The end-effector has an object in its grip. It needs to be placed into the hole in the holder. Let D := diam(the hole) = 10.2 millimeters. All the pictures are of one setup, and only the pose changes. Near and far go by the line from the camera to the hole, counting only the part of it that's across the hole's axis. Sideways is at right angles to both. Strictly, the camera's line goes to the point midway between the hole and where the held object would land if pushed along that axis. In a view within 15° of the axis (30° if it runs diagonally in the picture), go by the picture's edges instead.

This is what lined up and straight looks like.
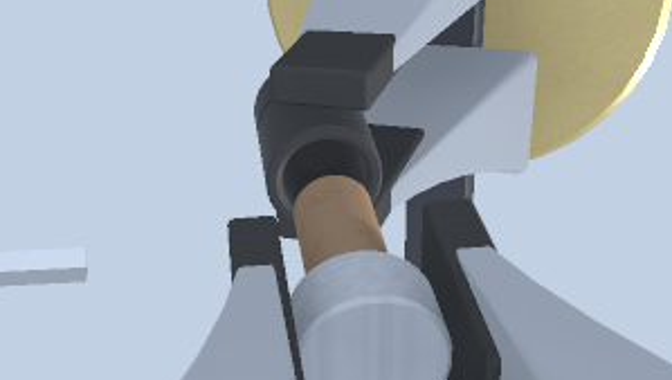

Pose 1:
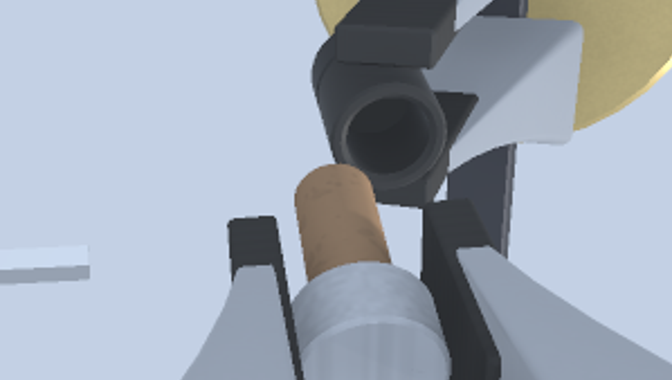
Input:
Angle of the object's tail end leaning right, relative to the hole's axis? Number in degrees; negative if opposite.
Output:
-2.1
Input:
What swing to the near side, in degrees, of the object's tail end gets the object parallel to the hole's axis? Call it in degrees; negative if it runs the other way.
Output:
+6.1
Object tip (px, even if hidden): (331, 190)
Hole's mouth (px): (388, 138)
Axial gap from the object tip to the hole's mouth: 10 mm

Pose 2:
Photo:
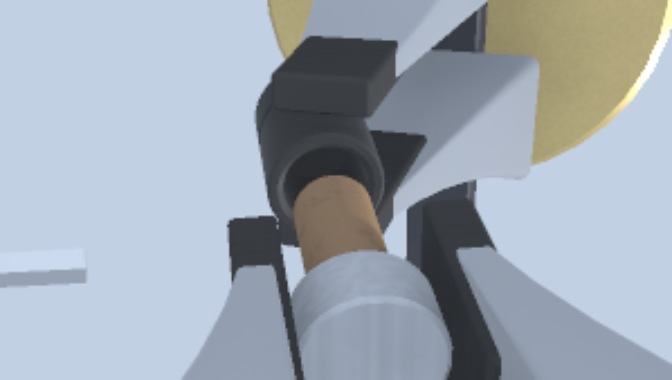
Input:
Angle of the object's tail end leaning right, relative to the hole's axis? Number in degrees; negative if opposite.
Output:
0.0
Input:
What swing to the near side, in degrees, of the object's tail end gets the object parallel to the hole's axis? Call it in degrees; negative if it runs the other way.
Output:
0.0
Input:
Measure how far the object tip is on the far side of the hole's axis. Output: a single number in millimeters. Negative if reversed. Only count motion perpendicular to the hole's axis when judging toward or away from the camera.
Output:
0
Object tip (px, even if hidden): (330, 205)
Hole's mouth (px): (326, 188)
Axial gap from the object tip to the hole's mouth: 5 mm

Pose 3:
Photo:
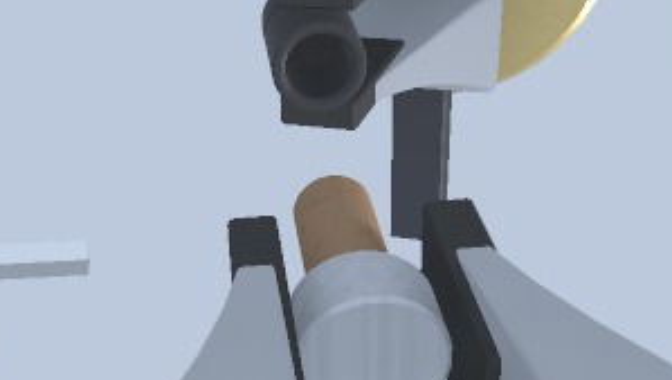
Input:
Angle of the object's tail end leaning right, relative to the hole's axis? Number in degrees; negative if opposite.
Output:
0.0
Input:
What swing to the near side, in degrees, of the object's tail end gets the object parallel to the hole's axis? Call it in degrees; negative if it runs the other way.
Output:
0.0
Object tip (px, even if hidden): (330, 205)
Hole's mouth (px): (319, 68)
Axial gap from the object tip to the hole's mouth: 44 mm

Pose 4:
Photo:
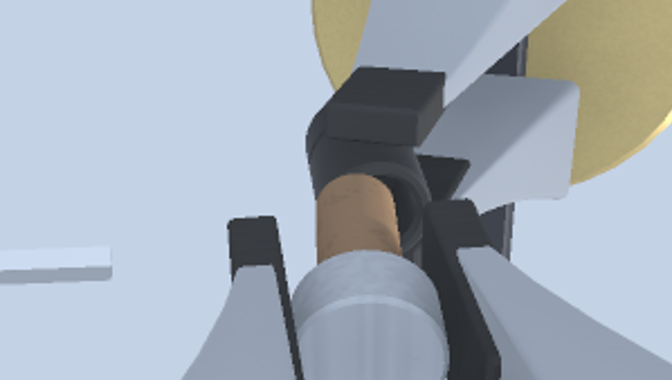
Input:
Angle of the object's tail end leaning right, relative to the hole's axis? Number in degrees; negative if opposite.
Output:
-4.1
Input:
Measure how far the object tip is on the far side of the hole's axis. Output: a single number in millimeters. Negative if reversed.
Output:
-7
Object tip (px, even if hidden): (354, 203)
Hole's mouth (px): (375, 214)
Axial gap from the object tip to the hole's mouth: 9 mm

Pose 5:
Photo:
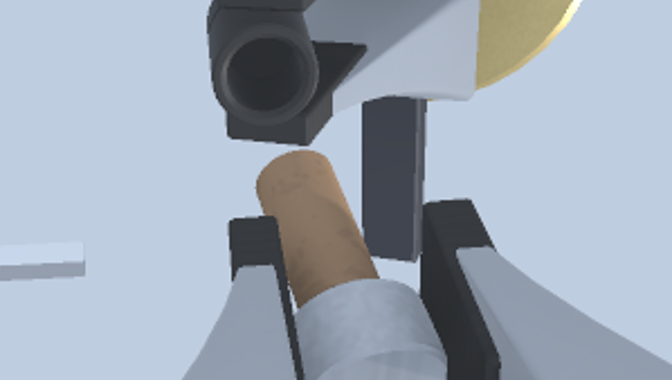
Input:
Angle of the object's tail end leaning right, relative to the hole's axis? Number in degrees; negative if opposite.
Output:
+6.8
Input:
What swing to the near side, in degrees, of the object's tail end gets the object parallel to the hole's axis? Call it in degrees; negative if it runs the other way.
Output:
+18.7
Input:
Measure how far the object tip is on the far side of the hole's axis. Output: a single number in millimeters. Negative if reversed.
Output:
+2
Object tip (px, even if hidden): (290, 172)
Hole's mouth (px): (265, 77)
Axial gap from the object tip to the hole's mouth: 25 mm

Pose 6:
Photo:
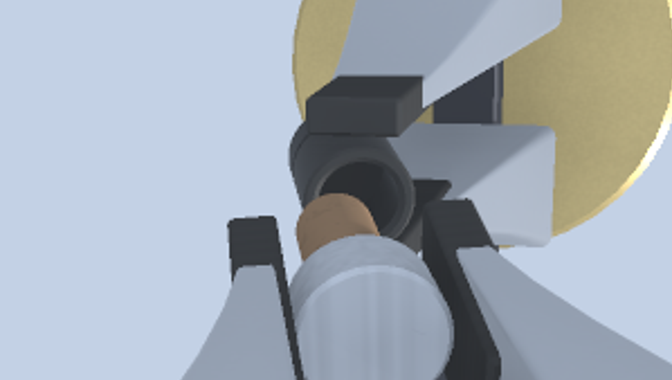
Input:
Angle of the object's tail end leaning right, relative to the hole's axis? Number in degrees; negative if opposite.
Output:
-0.3
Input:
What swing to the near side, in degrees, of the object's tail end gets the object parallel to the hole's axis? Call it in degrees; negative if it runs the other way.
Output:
-0.1
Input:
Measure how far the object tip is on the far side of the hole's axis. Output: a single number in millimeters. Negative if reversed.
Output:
-2
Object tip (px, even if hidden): (333, 226)
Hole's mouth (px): (359, 202)
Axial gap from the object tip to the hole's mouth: 11 mm

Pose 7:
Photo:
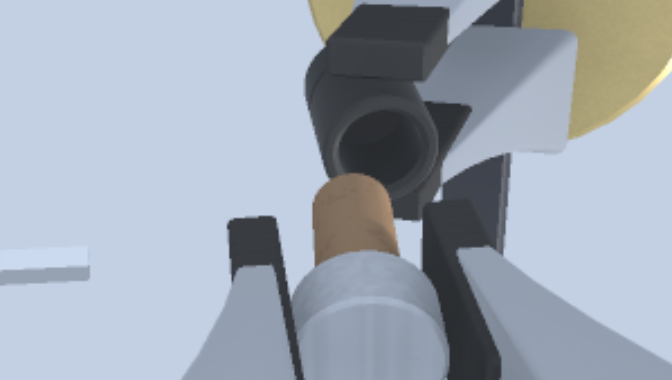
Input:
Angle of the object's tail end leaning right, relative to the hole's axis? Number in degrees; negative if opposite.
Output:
-4.6
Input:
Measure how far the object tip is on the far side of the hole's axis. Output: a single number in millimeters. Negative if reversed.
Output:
0
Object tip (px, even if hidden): (350, 203)
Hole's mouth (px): (380, 151)
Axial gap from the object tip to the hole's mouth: 9 mm
